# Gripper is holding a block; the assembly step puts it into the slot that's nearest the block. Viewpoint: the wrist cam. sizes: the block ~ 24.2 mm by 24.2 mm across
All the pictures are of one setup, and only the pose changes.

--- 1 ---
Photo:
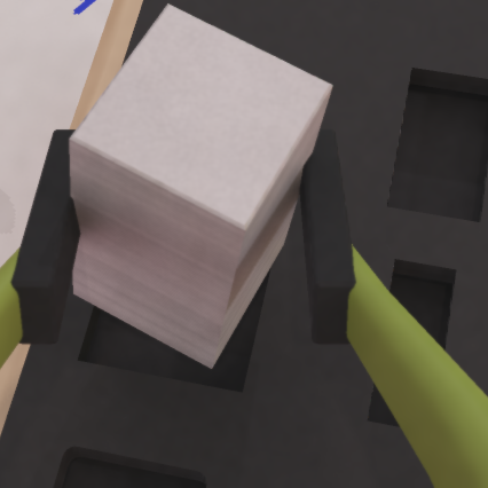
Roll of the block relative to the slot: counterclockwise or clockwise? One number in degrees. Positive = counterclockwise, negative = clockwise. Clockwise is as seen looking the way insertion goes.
-15.4
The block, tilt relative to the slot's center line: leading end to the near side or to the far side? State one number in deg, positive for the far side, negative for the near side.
2.6
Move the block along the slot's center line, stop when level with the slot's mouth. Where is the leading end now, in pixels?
[186, 299]

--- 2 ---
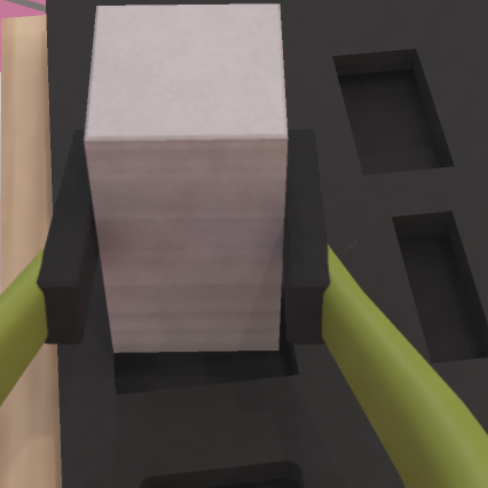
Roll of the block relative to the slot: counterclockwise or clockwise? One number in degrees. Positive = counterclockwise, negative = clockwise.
-6.3
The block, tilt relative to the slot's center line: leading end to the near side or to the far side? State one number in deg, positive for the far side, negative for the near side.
0.0
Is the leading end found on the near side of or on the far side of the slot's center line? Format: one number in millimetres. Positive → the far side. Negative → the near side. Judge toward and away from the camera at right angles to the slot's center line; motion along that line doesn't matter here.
2.0
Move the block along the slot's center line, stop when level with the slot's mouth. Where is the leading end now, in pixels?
[197, 298]

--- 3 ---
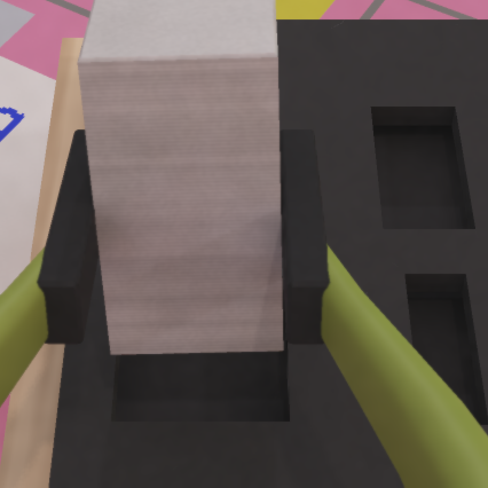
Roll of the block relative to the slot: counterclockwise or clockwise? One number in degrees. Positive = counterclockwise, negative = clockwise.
0.0
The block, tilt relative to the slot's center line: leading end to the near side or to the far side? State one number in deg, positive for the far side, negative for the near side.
-16.5
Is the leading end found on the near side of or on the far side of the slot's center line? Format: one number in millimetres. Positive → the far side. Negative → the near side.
-2.1
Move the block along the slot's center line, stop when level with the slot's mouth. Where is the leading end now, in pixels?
[202, 356]

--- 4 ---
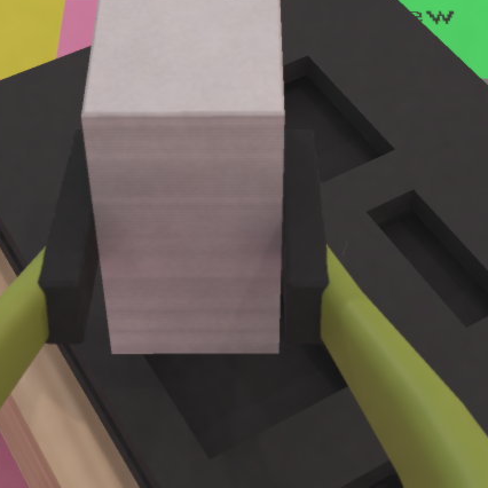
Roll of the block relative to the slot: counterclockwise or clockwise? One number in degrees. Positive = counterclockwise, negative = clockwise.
-30.5
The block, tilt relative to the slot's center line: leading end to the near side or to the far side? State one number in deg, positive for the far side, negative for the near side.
-3.8
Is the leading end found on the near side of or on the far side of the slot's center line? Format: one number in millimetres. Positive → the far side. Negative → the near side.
3.2
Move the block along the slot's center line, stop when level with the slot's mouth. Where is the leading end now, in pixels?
[200, 338]

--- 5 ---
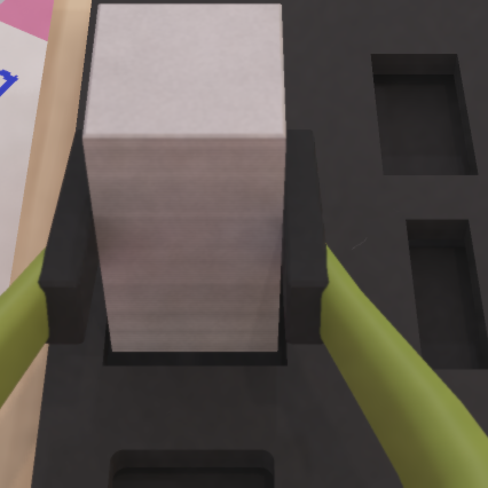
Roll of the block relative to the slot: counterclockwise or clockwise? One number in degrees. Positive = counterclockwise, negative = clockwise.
0.0
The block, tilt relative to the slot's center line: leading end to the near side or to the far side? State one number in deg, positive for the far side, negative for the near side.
0.0
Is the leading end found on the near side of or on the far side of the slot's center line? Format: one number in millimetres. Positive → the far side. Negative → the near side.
0.0
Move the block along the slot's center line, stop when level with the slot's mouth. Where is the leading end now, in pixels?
[197, 290]

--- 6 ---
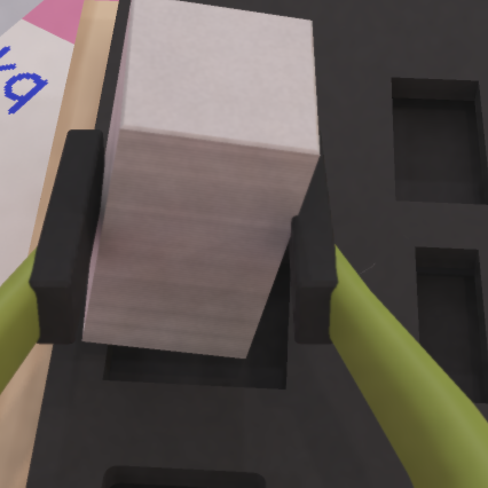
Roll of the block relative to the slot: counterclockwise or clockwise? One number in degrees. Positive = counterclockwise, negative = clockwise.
3.4
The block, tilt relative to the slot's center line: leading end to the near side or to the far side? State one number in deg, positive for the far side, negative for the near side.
1.1
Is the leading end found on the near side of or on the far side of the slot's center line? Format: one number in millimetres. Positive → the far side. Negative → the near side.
2.2
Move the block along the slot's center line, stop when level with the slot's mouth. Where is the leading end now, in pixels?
[168, 299]
